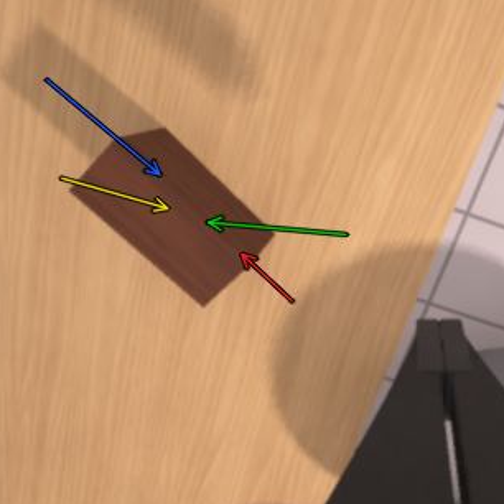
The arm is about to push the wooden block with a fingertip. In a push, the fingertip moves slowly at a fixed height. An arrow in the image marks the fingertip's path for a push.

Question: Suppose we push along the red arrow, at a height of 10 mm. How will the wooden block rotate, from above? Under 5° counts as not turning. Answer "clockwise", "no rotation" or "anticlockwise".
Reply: no rotation
